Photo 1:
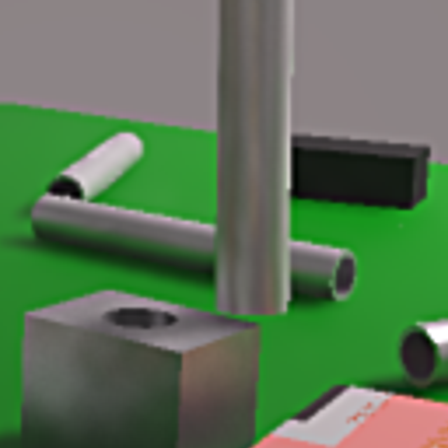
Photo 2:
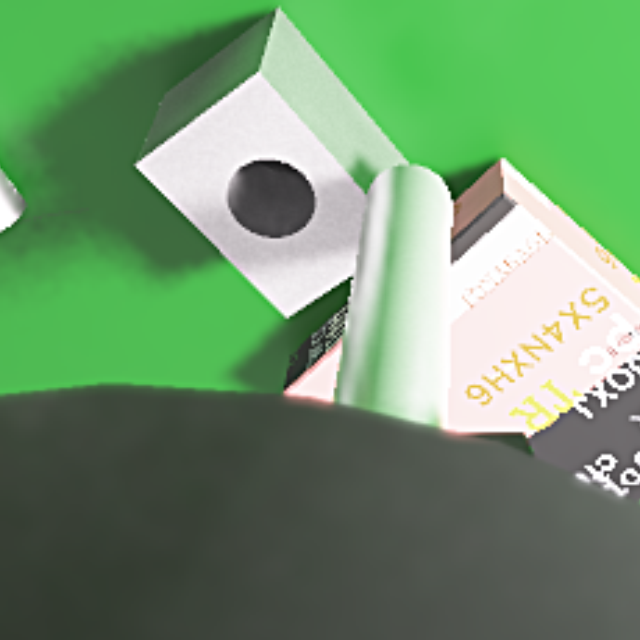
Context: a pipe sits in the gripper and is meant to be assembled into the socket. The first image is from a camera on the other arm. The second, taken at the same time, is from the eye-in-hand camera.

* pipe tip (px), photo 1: (251, 309)
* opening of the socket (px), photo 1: (139, 317)
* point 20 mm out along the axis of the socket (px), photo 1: (144, 215)
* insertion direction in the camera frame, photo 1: [-0.03, 0.97, 0.22]
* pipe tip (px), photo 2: (408, 205)
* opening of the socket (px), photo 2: (271, 199)
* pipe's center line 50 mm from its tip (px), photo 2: (395, 355)
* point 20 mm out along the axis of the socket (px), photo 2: (256, 263)
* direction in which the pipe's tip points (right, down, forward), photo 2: [0.00, -0.55, 0.84]
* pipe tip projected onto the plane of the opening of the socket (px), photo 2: (409, 202)
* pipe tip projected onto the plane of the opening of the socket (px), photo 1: (251, 314)
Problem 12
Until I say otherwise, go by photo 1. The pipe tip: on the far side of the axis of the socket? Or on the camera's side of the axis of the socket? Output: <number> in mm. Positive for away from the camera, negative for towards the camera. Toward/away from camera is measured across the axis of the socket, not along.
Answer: 7.3
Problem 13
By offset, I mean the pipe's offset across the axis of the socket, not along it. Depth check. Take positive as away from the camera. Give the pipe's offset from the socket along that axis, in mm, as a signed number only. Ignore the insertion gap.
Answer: +7.3
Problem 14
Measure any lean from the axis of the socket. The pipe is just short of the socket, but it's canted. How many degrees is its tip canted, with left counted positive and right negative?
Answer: -2°
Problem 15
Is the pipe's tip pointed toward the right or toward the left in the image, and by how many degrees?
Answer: Toward the right, 2°
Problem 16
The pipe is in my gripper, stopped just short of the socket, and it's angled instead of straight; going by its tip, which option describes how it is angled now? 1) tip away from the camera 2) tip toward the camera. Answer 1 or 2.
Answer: 2
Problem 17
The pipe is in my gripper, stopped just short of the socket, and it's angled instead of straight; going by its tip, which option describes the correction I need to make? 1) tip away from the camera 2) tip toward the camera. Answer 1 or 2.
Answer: 1
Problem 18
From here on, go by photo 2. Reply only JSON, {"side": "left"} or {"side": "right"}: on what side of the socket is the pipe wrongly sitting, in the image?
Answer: {"side": "right"}
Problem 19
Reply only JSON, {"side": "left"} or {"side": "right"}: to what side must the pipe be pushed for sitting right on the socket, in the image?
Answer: {"side": "left"}
